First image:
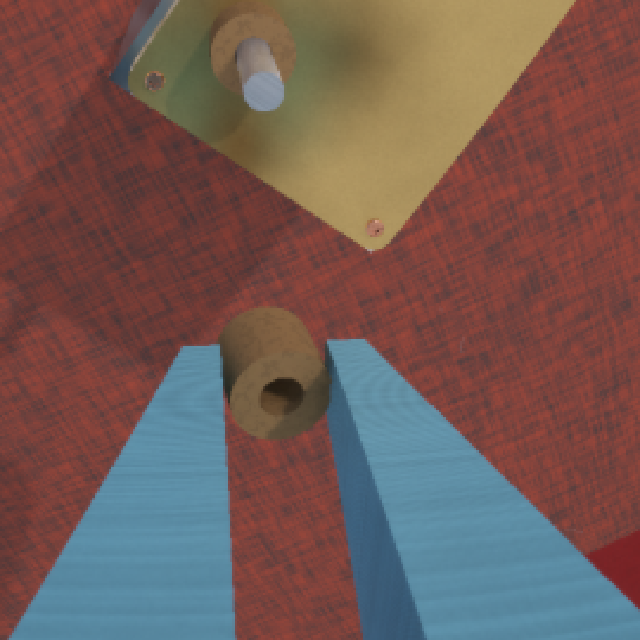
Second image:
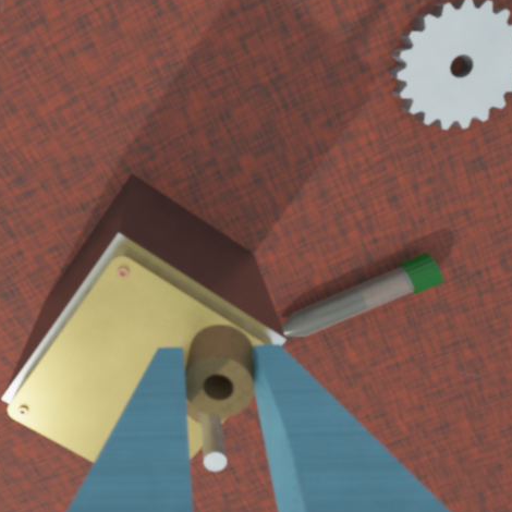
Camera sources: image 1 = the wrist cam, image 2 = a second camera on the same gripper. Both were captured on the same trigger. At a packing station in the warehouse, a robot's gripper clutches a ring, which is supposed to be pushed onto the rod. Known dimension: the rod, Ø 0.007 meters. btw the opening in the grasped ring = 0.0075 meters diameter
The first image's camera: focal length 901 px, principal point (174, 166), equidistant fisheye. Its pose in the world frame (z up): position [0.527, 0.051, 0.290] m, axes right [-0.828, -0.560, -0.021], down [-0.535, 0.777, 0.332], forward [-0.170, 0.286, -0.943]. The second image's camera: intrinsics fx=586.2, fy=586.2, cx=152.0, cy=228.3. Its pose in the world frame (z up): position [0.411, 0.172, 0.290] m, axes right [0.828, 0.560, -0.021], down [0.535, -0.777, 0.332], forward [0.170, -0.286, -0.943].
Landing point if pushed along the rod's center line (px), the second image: (218, 334)
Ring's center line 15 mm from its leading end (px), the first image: (280, 394)
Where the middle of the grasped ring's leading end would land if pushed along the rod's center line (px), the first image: (258, 323)
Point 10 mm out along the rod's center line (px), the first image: (269, 108)
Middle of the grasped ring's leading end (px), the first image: (262, 348)

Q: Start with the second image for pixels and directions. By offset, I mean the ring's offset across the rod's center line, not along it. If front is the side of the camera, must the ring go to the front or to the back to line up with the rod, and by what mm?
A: To the back, 44 mm.

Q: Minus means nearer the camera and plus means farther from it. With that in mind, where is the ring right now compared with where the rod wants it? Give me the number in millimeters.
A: -44 mm
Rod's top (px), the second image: (215, 461)
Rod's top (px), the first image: (264, 91)
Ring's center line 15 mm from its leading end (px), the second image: (218, 385)
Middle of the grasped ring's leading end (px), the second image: (221, 352)
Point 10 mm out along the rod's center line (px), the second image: (217, 486)
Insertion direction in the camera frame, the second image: [0.02, -0.33, 0.94]

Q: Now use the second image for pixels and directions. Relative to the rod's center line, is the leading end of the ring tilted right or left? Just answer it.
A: Right

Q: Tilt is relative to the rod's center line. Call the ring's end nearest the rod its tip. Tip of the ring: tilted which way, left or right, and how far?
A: 8° to the right

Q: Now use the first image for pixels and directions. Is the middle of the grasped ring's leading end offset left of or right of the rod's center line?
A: Left
